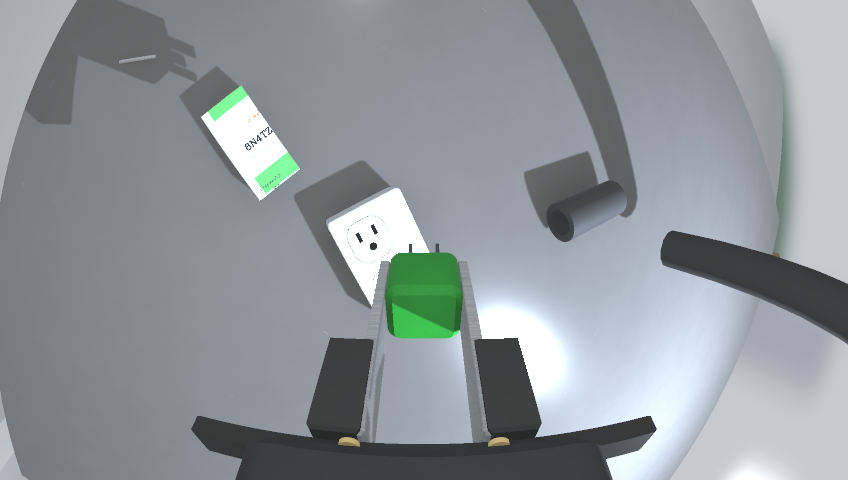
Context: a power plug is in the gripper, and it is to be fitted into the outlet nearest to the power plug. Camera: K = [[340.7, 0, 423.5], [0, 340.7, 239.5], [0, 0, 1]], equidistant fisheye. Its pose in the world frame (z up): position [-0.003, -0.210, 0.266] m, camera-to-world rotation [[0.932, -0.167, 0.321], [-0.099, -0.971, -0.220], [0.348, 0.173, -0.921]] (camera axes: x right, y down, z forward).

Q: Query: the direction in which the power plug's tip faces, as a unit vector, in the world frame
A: [0.36, 0.26, -0.89]
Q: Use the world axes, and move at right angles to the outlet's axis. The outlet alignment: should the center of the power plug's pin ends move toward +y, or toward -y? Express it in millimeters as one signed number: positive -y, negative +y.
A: 5.2
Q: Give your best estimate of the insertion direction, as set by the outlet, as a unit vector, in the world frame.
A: [0.00, 0.00, -1.00]
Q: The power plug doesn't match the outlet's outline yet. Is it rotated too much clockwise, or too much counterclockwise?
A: It's rotated too much clockwise.
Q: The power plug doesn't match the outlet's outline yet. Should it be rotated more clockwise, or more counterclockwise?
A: It should be rotated more counterclockwise.
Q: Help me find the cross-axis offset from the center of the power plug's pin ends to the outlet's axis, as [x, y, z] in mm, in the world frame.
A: [-9.3, -5.2, 0.0]
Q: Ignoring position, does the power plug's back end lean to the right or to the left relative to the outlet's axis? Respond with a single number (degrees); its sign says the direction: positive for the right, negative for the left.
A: -19
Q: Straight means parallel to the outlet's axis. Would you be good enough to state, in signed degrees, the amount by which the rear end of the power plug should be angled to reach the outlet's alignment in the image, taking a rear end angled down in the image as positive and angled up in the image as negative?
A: -17°
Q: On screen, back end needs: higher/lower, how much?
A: Higher, 17°
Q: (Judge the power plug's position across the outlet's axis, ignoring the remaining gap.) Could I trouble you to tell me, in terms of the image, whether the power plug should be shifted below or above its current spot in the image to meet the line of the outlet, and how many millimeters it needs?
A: Below, 6.2 mm
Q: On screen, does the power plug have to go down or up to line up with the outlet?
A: Down
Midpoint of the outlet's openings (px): (369, 239)
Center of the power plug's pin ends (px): (423, 258)
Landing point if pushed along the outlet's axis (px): (381, 230)
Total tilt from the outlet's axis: 27°
